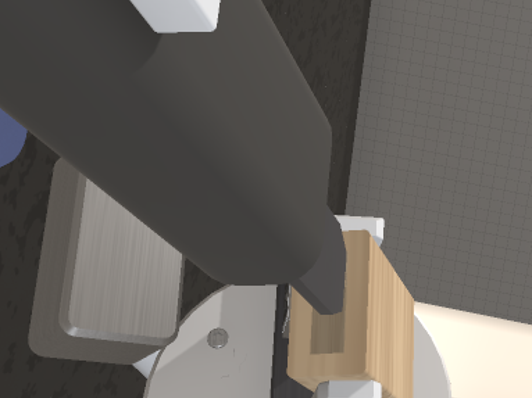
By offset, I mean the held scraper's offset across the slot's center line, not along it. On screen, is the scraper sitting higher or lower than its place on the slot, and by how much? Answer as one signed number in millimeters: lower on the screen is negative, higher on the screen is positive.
-1 mm

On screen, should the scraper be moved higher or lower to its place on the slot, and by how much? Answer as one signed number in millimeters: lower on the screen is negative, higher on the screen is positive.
+1 mm

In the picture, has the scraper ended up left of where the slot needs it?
No

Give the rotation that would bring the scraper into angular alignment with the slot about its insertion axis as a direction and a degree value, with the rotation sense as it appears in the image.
anticlockwise 2.1 deg
